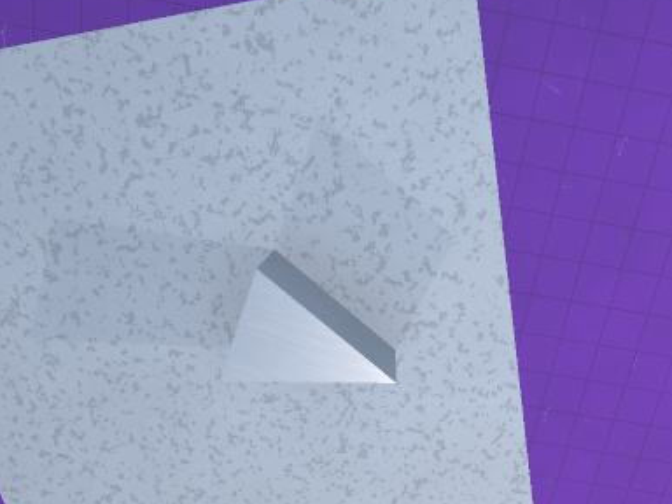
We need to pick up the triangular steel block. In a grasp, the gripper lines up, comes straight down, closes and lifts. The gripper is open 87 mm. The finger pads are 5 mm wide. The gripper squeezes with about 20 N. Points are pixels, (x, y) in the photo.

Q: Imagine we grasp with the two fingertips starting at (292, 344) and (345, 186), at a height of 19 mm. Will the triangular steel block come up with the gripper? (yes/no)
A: no
